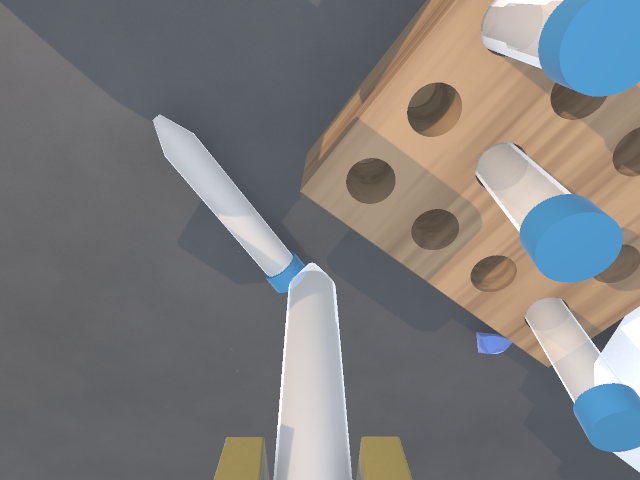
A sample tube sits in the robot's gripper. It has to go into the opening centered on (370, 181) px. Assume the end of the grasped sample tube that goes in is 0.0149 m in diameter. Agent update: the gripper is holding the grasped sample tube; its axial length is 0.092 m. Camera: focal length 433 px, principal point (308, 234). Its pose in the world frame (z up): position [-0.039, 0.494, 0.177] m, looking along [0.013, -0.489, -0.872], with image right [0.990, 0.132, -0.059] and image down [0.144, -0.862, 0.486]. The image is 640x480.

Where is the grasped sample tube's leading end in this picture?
(312, 267)

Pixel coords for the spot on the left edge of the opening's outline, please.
(346, 182)

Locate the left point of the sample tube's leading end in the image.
(306, 267)

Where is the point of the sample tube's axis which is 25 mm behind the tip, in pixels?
(312, 313)

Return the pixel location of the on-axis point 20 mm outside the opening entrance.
(375, 207)

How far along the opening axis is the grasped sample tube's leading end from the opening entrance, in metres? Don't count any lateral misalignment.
0.012 m

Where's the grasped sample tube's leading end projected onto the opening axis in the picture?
(373, 195)

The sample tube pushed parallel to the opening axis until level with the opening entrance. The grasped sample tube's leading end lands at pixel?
(313, 249)

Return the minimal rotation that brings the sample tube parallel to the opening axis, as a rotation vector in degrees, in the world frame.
[1, -3, 0]

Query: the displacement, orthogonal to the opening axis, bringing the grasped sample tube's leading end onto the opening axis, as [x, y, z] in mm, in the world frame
[15.1, 29.4, 0.0]

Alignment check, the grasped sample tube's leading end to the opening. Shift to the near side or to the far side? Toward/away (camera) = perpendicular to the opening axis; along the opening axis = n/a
Near side

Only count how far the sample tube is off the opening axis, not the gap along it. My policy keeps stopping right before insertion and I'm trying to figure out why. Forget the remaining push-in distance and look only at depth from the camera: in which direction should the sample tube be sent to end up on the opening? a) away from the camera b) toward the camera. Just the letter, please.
b

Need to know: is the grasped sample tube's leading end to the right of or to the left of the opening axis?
Left

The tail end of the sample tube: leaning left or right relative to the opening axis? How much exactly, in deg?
3° right

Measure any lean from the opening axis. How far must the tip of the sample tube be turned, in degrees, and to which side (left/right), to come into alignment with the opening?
3 degrees, right

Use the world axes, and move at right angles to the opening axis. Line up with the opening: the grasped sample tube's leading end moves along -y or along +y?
+y
